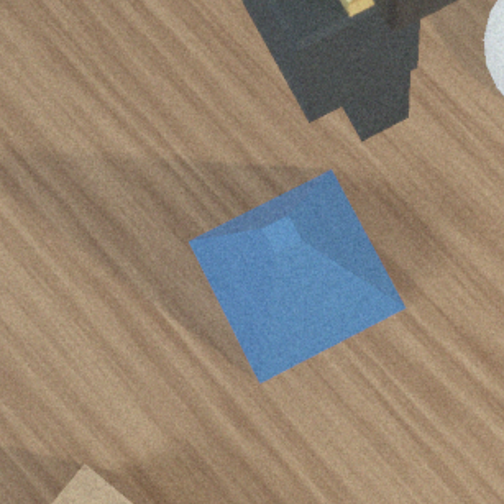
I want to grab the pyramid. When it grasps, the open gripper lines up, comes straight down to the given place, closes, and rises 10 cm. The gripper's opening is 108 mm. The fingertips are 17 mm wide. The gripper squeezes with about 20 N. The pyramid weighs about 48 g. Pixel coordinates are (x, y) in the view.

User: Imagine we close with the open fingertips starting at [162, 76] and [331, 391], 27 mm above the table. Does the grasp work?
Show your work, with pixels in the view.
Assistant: Way in: clear.
The fingers overlap it by 26 mm from their tips.
Width at the pads: 27 mm
Once gripped, the pads press on it about 20° from head-on.
Weight: about 48 g
Center of mass: [292, 263], 7 mm horizontally from the middle of where it's gripped
The pads can hold that.
Answer: Yes.
